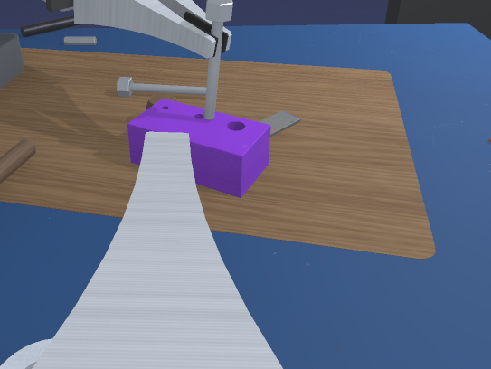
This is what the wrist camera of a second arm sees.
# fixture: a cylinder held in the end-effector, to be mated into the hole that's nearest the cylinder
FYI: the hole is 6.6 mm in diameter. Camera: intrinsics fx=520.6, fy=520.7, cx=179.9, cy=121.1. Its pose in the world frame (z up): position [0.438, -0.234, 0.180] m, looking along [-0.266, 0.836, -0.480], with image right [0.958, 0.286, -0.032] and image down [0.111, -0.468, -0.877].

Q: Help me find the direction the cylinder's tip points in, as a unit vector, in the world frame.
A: [-0.10, 0.05, -0.99]
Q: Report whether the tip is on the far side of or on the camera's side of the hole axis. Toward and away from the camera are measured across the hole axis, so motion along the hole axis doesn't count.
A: camera's side
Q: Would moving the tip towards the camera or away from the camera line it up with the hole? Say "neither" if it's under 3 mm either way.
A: away
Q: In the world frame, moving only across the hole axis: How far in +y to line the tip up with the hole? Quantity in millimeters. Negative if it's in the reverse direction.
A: 4.0
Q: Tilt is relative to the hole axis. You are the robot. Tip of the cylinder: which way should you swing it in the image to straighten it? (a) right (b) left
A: a
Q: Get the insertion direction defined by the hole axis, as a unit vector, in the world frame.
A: [0.00, 0.00, -1.00]
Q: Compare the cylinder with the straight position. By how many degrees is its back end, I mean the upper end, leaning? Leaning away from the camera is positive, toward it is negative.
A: -4°
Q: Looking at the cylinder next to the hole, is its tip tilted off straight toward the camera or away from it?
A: Its tip is tilted off away from the camera.
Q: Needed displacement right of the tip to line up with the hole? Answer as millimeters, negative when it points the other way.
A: -6.2
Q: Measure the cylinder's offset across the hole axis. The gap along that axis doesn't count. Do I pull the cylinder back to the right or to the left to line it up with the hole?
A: left
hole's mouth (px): (199, 116)
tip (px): (209, 118)
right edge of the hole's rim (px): (204, 116)
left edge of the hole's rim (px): (193, 116)
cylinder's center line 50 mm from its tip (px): (215, 42)
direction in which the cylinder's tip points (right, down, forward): [-0.04, 0.84, 0.55]
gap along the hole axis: 1.8 mm
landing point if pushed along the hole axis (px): (209, 120)
